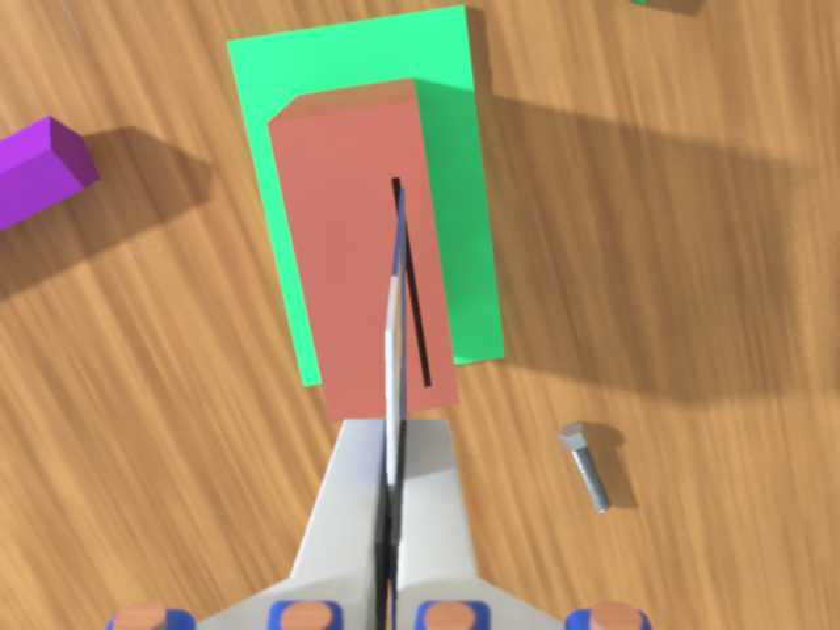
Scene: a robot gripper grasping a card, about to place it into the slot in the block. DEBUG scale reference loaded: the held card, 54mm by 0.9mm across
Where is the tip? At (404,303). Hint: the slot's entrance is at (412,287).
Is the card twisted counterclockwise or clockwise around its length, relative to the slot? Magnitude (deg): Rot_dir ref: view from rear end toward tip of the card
clockwise, 8.2°
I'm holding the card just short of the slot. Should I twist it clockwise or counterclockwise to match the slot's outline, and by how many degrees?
Counterclockwise, 8.2 degrees.
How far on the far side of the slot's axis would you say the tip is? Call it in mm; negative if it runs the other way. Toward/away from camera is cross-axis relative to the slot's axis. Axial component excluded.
-0.2
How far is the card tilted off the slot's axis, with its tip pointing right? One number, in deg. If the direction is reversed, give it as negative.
1.3
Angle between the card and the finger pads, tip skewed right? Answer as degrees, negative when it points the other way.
-0.3
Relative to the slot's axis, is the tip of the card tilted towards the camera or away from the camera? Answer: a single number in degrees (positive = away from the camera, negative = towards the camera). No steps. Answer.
1.0
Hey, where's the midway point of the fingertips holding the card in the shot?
(396,465)
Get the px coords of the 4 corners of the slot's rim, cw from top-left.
(391,179), (399,178), (432,385), (424,386)
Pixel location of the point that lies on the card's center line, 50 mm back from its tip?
(398,399)
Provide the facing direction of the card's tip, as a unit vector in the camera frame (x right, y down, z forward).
[-0.01, -0.35, 0.94]
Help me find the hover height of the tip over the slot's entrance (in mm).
11.2 mm
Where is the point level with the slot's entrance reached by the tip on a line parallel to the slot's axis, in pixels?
(403,287)
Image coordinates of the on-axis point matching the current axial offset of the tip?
(413,303)
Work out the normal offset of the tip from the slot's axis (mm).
2.2 mm
